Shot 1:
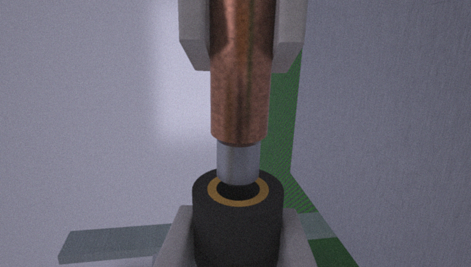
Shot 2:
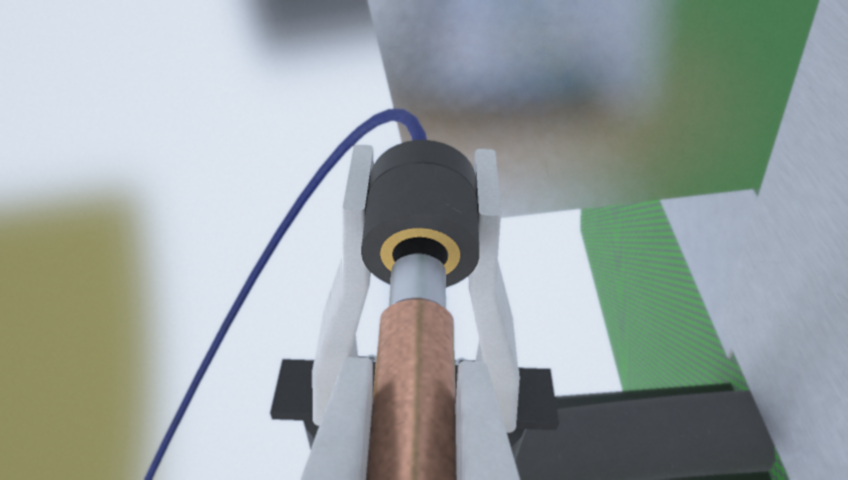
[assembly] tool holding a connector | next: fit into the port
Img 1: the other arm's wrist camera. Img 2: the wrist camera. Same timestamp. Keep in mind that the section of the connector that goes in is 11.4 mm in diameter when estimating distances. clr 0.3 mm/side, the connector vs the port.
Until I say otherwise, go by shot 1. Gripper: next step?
It's lined up and straight, so push it straight in.
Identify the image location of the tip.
(237,179)
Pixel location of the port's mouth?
(238,188)
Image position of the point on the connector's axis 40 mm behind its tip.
(242,23)
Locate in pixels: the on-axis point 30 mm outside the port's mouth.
(240,80)
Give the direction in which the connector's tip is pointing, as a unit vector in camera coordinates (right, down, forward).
[-0.02, 0.92, 0.39]
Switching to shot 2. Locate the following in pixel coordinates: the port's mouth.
(420,255)
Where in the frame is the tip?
(418,265)
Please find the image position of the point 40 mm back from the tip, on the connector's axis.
(412,456)
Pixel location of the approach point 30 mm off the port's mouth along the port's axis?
(415,384)
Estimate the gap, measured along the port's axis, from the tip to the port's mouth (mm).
2.8 mm
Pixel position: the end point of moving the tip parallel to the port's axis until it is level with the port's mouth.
(419,255)
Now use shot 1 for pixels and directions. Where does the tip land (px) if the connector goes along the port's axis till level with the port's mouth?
(237,188)
